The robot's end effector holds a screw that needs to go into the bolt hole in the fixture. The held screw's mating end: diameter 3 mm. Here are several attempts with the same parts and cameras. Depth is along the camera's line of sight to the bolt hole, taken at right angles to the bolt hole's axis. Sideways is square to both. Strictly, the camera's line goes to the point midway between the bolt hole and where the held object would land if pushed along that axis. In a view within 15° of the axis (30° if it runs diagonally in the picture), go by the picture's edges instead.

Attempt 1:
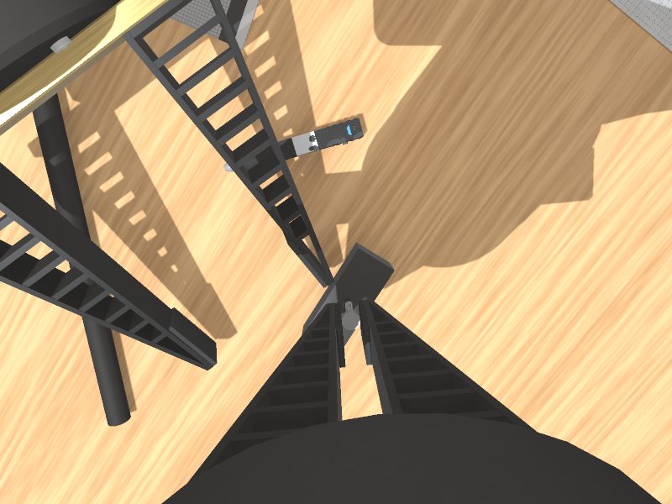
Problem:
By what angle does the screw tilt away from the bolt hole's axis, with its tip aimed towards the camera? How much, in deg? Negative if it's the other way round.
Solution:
0

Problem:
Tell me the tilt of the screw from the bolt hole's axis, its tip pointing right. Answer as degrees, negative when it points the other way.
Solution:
0

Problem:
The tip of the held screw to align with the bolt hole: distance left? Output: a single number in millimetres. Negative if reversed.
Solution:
0.2

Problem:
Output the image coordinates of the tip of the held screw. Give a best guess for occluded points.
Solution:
(348, 304)

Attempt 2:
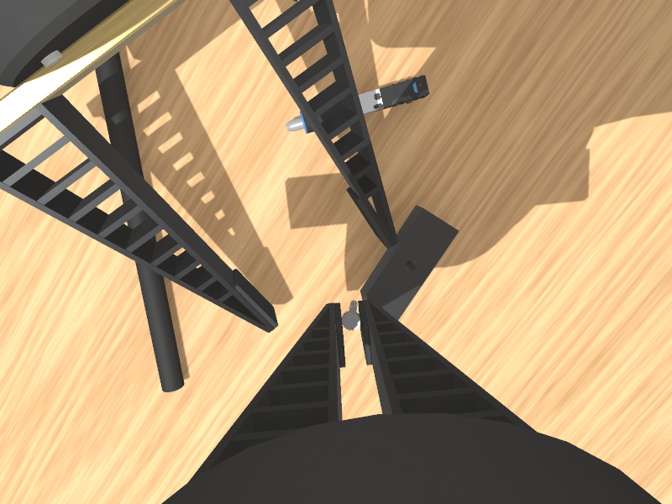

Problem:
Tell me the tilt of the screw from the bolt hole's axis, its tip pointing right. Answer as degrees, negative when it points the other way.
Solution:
7

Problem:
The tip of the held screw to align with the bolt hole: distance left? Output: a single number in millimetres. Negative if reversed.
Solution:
-27.9

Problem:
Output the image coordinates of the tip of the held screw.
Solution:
(353, 303)

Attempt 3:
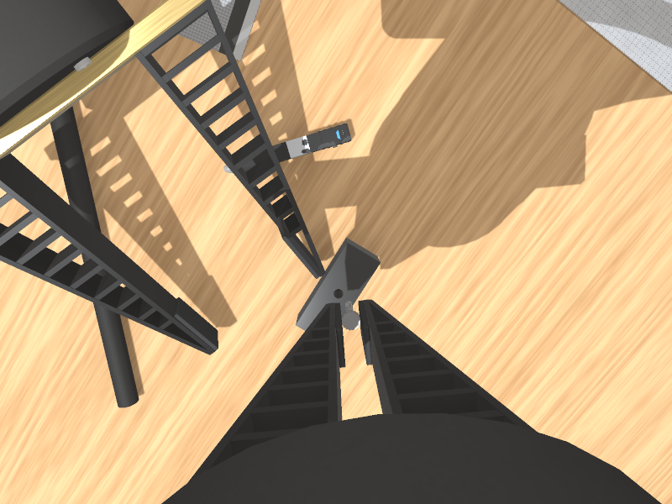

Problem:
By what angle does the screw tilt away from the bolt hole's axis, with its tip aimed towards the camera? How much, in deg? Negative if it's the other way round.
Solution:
0

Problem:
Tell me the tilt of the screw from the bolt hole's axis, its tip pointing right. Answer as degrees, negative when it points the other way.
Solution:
0

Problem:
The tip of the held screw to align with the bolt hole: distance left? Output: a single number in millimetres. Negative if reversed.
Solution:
4.0

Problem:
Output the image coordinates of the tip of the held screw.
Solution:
(348, 304)

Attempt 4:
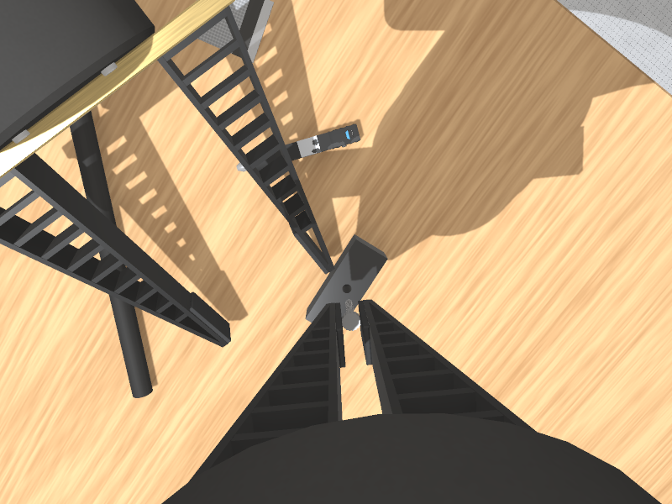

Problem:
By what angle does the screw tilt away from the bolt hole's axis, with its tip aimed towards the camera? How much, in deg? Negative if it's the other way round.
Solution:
3

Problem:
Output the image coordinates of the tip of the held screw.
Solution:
(348, 302)

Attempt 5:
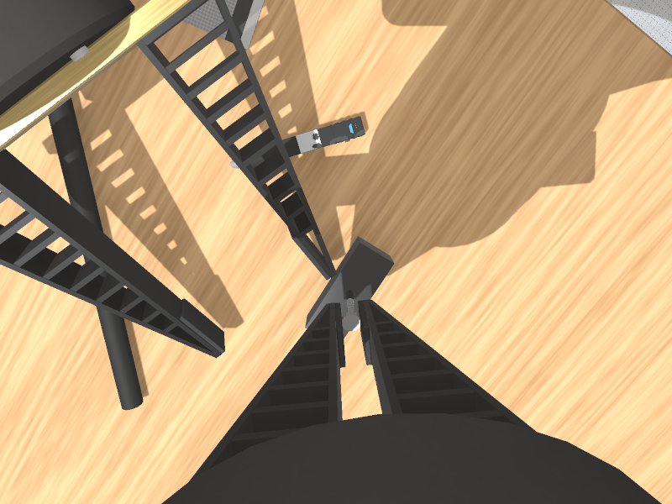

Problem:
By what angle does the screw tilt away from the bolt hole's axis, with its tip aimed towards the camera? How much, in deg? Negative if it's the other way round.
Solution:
4

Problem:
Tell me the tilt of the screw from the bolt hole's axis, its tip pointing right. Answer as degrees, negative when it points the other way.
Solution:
2

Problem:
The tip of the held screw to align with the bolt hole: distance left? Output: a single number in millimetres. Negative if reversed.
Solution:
-0.1

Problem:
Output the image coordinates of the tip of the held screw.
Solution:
(350, 301)

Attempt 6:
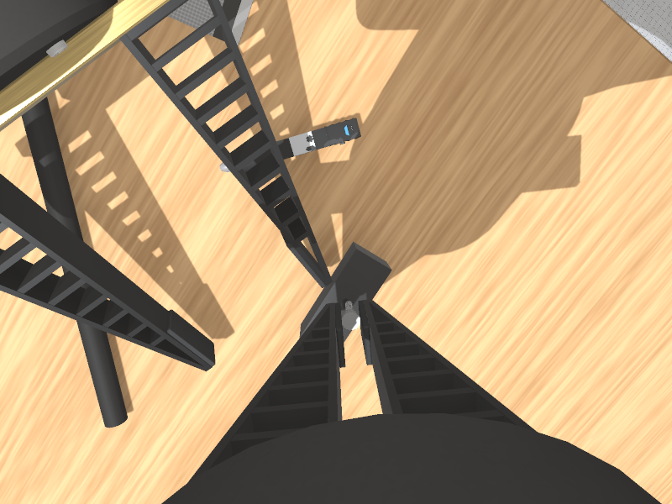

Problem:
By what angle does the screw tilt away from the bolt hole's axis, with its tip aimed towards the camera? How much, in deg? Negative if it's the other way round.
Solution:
-2

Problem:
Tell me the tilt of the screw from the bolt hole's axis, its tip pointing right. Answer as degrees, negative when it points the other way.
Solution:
2

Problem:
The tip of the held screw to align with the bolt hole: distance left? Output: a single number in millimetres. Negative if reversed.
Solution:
1.0

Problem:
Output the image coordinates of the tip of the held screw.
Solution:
(348, 304)

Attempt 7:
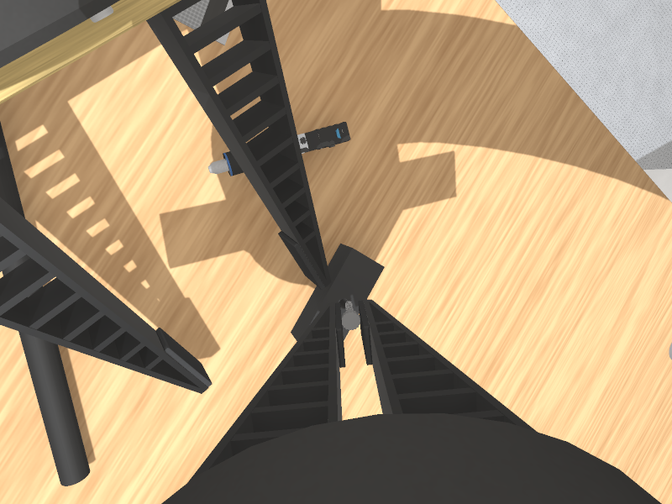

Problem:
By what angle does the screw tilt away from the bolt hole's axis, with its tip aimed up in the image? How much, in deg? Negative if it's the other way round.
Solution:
2

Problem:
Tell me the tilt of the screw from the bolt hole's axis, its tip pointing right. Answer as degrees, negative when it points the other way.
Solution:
19

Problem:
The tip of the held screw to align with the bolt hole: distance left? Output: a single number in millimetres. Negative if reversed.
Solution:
1.1

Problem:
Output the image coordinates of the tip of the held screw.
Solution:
(348, 304)

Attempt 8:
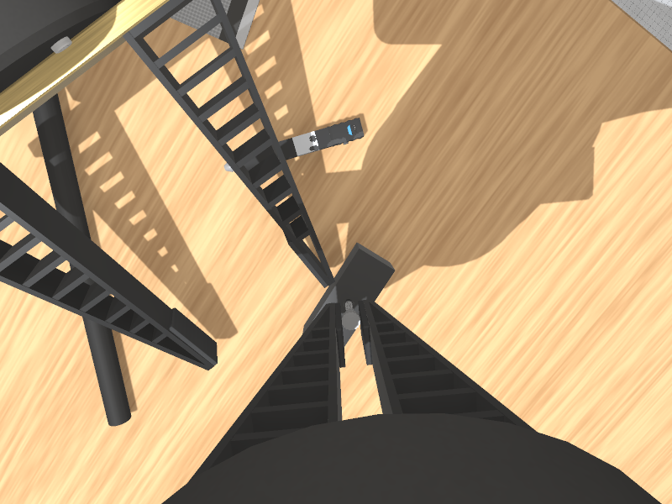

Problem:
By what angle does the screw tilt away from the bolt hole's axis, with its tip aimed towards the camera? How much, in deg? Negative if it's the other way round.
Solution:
0

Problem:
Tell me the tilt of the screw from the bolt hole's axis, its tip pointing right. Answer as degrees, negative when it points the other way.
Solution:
0

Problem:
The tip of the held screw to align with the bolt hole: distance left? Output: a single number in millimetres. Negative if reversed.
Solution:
0.0

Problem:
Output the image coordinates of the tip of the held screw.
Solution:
(348, 304)
